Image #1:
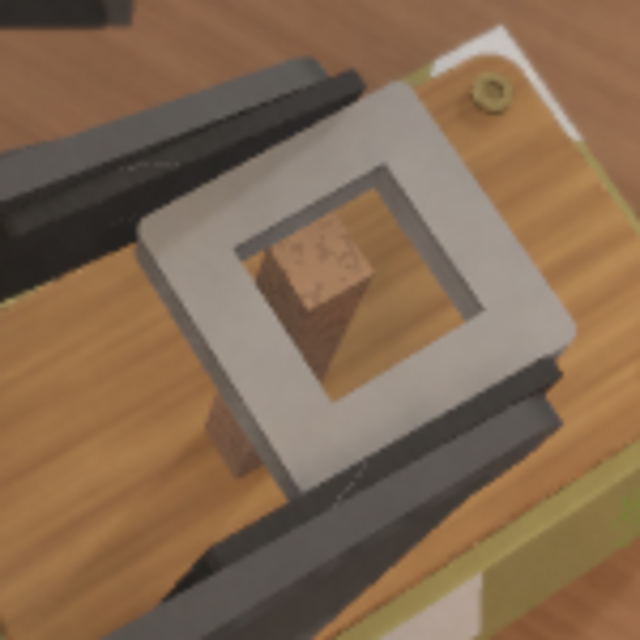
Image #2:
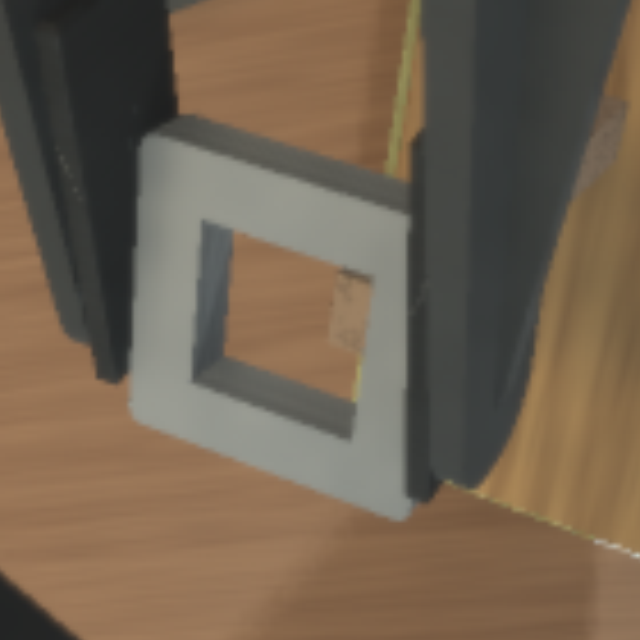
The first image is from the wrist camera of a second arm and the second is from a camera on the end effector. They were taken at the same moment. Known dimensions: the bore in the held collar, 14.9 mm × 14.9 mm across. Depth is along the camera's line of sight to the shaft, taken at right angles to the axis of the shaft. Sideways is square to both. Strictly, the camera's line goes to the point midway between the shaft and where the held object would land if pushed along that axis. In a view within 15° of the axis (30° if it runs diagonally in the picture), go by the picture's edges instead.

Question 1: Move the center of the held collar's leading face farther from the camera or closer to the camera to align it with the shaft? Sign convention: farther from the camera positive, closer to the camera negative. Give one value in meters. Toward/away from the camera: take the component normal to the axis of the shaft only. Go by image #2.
-0.0024

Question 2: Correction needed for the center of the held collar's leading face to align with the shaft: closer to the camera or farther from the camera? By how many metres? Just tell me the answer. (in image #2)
0.0024 m closer

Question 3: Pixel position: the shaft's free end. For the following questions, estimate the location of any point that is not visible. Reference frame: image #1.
[320, 259]

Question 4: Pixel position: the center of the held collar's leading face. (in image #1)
[349, 302]

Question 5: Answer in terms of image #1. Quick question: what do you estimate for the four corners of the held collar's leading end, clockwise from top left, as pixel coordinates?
[127, 248], [392, 103], [566, 355], [300, 524]

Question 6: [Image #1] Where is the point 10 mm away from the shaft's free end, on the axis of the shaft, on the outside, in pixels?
[338, 215]

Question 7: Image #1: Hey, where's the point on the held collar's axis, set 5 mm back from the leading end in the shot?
[358, 281]

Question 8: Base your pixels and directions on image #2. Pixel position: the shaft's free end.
[367, 321]

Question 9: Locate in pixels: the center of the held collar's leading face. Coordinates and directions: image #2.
[310, 305]

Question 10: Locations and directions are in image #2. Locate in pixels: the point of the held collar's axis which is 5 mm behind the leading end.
[281, 329]

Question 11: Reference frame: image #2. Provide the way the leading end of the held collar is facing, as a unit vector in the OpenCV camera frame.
[0.43, -0.46, 0.78]

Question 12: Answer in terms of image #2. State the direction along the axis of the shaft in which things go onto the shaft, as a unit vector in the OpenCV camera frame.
[0.44, -0.45, 0.78]

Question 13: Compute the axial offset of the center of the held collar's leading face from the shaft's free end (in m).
0.0013

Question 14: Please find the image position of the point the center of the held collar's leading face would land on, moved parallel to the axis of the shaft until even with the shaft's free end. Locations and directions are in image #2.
[317, 299]

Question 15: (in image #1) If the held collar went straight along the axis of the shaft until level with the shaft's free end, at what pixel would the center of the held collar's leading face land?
[346, 307]
